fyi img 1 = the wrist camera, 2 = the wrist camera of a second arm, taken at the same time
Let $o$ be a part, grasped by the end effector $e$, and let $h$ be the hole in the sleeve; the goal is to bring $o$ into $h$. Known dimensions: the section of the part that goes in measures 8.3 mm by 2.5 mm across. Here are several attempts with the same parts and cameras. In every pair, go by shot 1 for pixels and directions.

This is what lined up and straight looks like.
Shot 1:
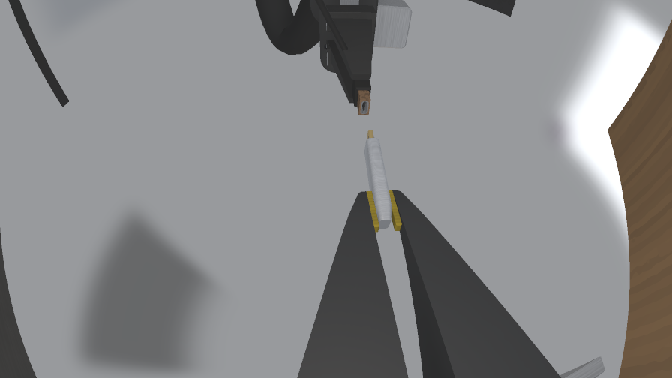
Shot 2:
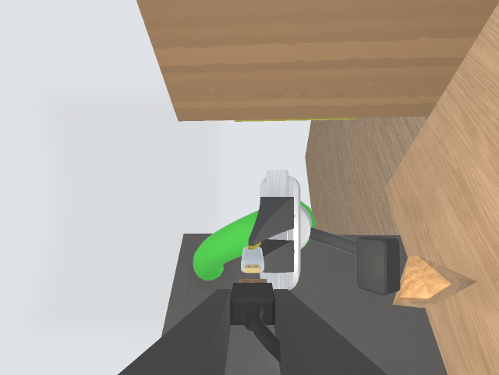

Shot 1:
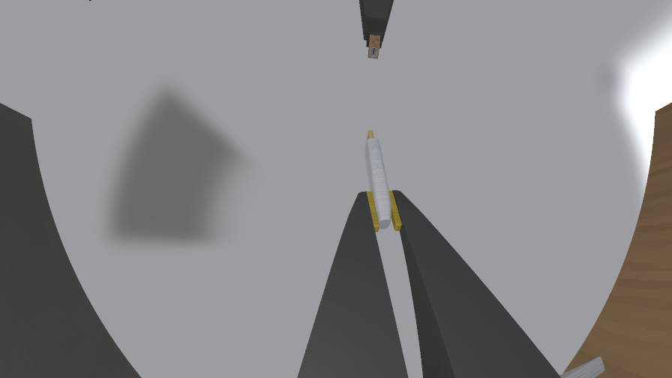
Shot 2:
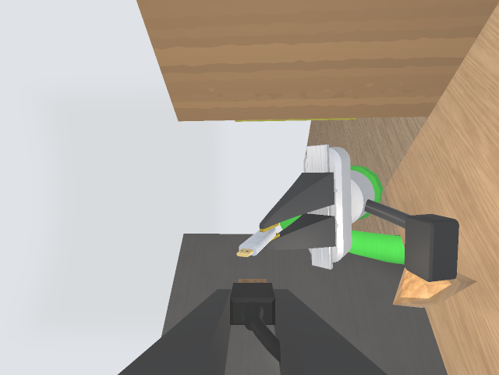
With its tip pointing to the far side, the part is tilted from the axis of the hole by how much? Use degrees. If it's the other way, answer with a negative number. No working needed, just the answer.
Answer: 24
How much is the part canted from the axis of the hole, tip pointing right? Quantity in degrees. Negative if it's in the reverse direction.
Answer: -11
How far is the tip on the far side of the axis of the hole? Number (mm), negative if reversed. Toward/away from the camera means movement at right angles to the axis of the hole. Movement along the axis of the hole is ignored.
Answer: 6
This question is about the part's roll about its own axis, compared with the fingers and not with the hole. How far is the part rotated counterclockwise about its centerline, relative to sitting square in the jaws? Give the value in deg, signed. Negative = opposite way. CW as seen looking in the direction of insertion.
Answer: 0

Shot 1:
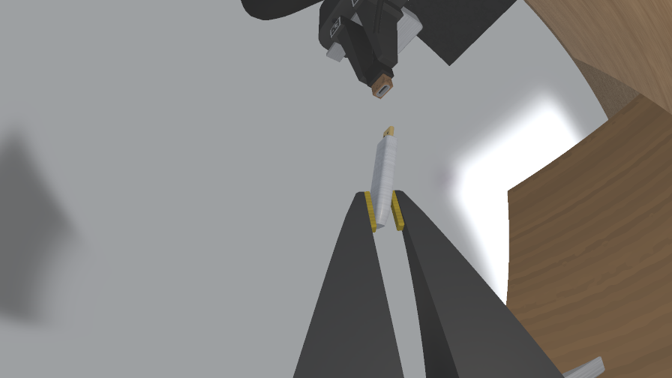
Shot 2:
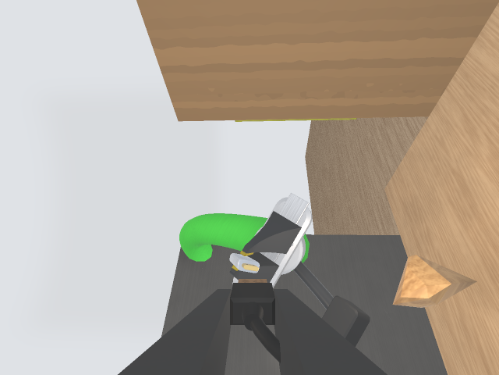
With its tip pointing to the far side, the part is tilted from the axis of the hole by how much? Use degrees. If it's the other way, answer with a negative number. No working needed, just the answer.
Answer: -3
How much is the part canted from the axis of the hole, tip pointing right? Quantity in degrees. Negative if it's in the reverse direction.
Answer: 14
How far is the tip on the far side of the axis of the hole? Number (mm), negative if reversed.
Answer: -1
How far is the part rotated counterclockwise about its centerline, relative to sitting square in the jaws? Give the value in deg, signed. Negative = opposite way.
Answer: -17

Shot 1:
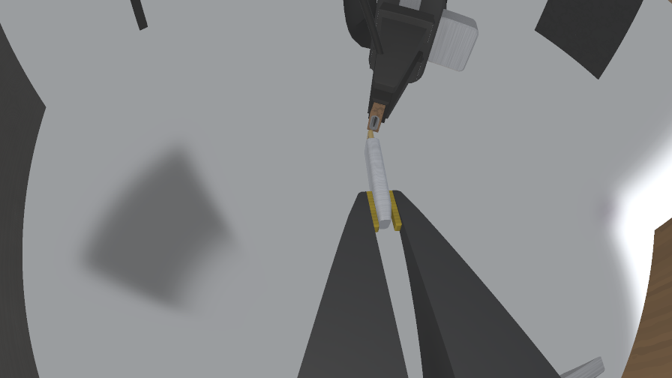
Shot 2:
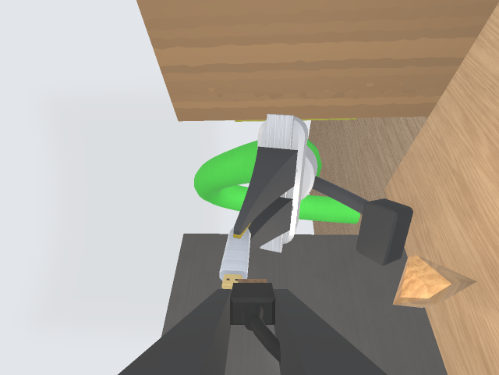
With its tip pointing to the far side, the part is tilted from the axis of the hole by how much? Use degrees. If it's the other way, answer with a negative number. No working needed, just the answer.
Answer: 4
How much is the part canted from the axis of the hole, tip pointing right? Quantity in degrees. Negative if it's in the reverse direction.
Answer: -21
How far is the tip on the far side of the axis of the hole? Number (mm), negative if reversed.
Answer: 9
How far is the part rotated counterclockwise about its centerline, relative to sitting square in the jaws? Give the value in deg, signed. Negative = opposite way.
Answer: 0
